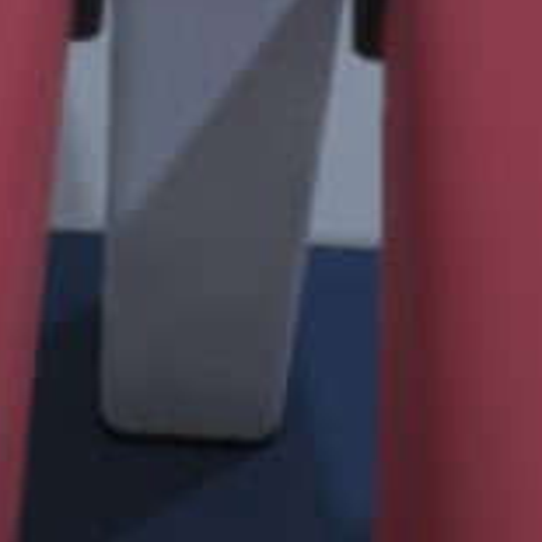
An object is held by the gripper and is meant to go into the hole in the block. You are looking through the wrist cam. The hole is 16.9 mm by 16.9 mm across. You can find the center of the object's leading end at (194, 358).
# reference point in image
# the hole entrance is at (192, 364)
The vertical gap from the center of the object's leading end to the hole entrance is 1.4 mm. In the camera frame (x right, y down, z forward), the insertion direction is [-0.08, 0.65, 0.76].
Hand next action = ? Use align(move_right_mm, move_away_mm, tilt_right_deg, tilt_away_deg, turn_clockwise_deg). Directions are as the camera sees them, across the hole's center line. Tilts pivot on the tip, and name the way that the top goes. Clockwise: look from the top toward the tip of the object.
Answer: align(-0.1, 0.1, 0, -1, 0)
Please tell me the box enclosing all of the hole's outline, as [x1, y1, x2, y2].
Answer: [93, 278, 286, 454]
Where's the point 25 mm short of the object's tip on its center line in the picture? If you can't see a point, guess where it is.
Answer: (207, 214)
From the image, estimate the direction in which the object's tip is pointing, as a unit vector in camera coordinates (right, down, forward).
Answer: [-0.08, 0.65, 0.75]
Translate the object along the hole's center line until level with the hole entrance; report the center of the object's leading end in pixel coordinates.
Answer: (194, 364)
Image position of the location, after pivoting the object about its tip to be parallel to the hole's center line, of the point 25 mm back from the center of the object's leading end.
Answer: (206, 217)
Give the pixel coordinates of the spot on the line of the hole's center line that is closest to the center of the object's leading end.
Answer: (193, 357)
